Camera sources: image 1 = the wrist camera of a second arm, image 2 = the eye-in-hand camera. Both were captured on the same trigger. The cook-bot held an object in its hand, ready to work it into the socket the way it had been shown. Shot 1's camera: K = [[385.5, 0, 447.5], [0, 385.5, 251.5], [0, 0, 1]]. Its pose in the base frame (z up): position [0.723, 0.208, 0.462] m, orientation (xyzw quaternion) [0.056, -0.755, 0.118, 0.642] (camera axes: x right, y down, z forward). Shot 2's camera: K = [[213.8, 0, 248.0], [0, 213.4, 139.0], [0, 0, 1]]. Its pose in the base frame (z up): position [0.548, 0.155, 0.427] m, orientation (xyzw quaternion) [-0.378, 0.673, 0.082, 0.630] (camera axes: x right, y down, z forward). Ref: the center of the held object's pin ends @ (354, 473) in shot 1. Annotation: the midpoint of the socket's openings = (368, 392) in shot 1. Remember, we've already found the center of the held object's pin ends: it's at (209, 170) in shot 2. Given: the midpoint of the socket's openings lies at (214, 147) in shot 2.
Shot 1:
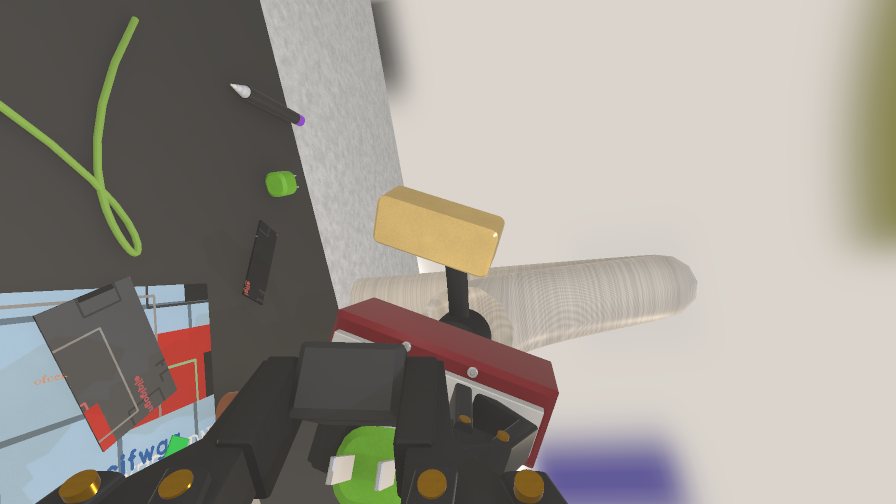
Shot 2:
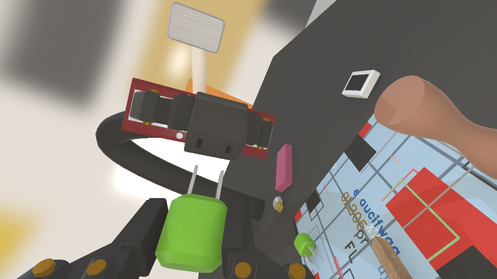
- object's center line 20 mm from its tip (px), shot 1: (374, 468)
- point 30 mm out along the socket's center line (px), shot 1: (386, 404)
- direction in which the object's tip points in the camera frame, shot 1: [-0.09, -0.44, -0.89]
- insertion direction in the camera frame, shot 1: [-0.02, -0.46, -0.89]
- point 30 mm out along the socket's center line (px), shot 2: (203, 218)
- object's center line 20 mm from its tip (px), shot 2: (200, 209)
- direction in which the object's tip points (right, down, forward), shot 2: [0.08, -0.77, 0.63]
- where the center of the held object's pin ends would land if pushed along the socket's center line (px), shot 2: (209, 168)
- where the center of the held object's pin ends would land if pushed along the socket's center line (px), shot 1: (353, 473)

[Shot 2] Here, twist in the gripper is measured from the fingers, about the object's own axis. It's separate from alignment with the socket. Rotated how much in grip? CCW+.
-15°

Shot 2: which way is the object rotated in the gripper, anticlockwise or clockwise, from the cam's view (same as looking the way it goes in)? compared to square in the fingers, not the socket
clockwise

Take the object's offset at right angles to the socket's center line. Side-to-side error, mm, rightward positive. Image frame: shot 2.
-0.7 mm

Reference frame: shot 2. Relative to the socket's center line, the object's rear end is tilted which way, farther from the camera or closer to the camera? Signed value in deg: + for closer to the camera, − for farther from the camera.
2

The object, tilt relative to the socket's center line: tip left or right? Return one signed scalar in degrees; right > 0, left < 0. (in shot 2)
3

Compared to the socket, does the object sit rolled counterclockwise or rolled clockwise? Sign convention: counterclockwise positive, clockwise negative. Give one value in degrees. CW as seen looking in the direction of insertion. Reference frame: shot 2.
4

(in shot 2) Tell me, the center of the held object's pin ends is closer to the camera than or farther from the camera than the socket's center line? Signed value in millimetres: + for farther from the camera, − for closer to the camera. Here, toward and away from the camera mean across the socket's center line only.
19.4

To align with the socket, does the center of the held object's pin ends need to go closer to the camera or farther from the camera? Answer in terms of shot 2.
closer

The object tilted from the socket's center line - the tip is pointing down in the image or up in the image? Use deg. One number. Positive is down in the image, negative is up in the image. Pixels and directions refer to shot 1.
1

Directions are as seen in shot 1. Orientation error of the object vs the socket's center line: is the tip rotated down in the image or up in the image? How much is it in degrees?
1 degree down

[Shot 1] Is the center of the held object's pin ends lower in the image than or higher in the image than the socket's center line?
lower

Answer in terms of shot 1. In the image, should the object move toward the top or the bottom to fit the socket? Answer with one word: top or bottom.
top
